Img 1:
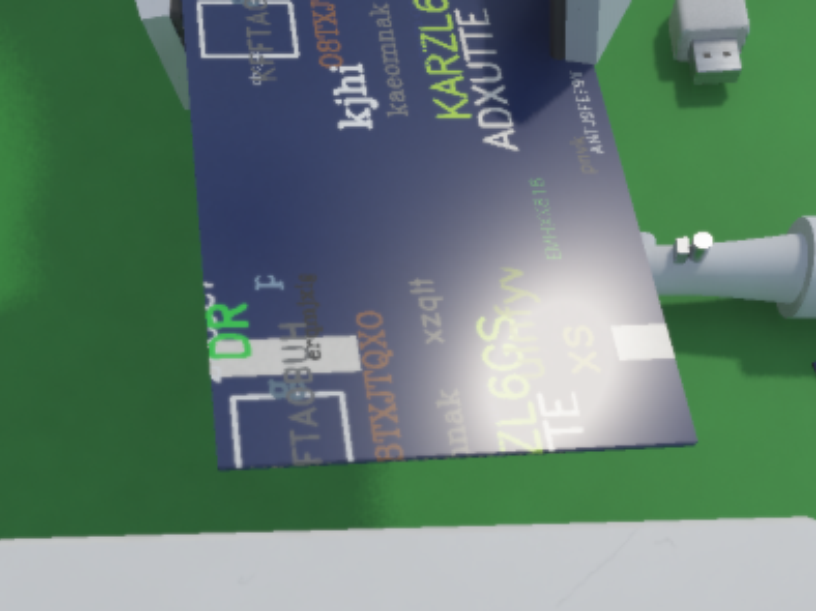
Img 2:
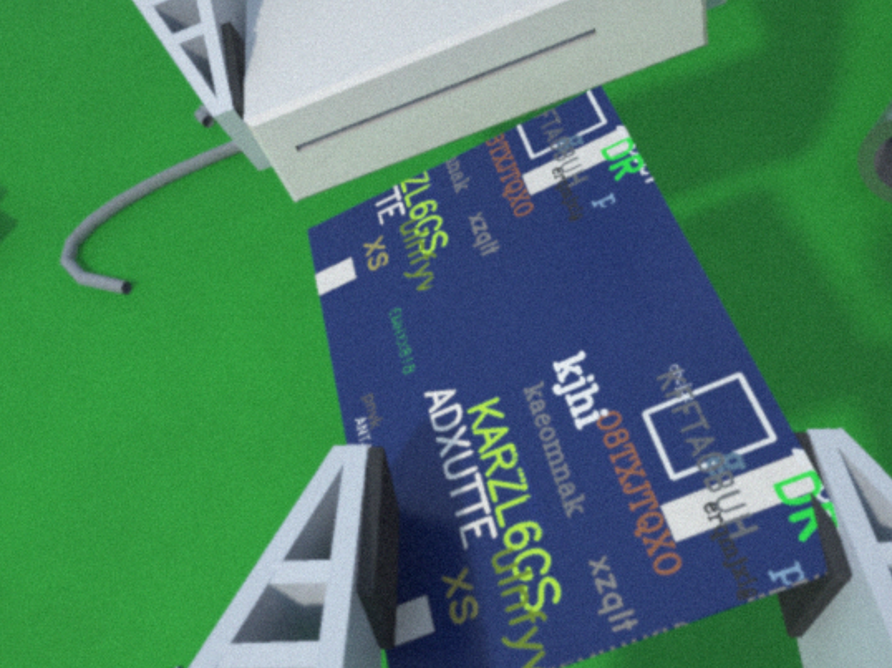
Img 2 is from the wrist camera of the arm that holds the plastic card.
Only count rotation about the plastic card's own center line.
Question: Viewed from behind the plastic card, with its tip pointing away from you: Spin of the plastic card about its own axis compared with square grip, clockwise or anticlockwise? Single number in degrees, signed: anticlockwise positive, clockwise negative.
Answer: 18

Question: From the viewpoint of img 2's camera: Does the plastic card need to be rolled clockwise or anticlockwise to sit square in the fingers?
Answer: clockwise

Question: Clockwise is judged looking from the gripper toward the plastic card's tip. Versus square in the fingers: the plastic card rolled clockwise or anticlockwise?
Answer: anticlockwise

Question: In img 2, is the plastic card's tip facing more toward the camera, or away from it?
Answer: away
